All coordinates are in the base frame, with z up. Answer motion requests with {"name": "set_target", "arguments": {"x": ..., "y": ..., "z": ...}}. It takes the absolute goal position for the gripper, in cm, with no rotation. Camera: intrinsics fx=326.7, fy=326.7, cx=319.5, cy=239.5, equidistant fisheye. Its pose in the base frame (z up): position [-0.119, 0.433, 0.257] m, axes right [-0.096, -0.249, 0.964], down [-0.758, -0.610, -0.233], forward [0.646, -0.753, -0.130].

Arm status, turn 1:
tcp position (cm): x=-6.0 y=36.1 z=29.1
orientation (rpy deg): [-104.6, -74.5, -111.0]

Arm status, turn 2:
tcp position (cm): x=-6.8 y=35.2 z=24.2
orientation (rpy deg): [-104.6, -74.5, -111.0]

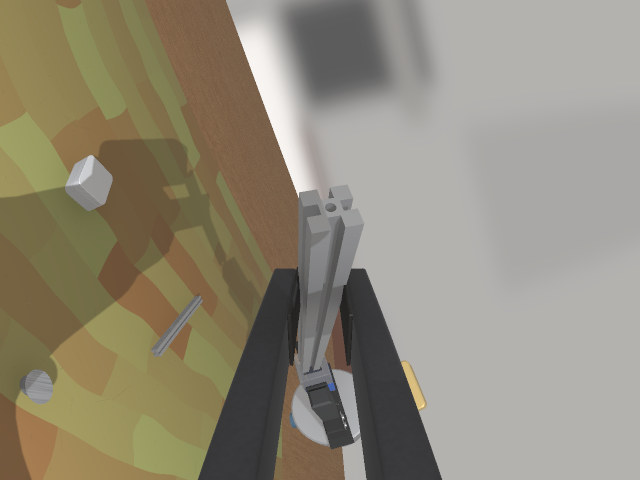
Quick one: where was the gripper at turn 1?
x=-6.0 y=36.1 z=29.1
